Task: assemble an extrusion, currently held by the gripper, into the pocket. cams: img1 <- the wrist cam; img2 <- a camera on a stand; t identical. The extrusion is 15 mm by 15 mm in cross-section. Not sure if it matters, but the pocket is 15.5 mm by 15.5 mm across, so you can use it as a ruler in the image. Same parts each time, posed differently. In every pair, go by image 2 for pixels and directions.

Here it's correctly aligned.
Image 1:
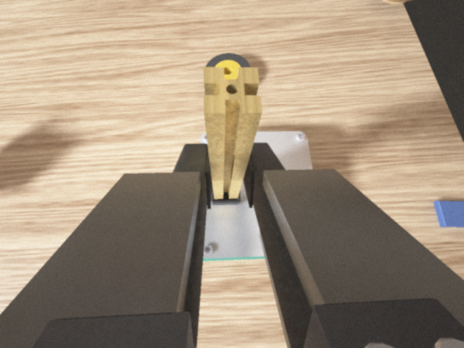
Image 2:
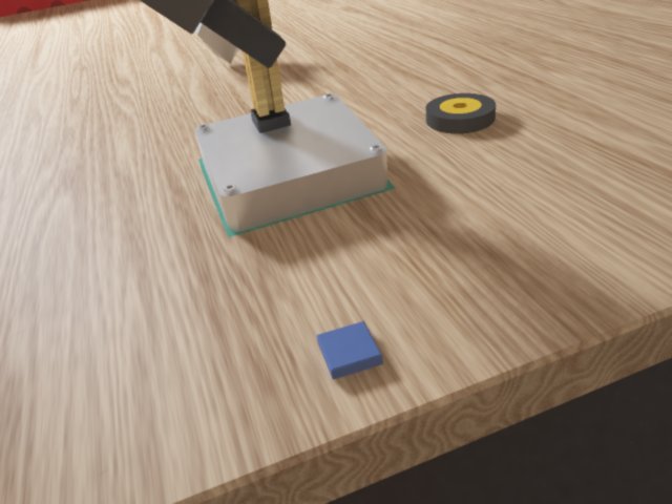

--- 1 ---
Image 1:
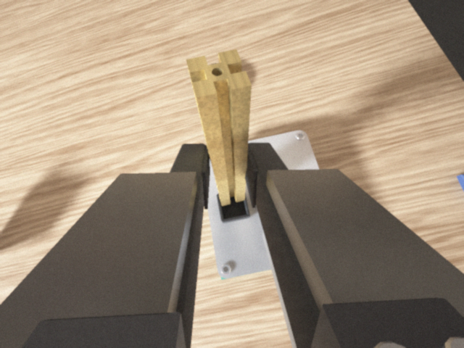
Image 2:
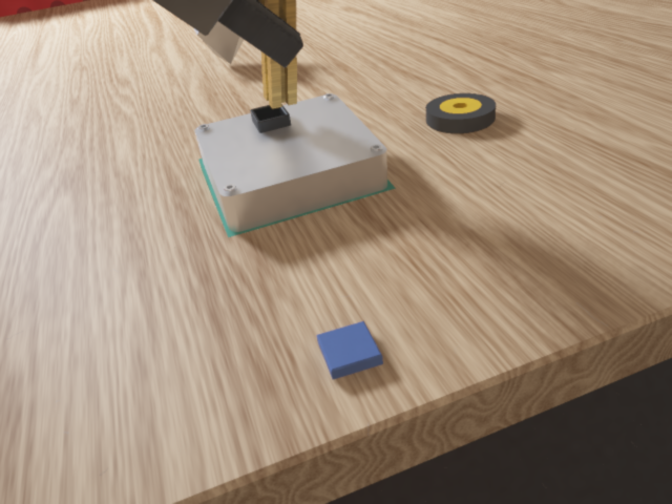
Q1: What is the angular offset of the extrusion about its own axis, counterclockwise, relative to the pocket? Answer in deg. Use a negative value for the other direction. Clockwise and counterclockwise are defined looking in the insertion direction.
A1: 4.1
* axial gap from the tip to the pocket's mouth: 5.4 mm
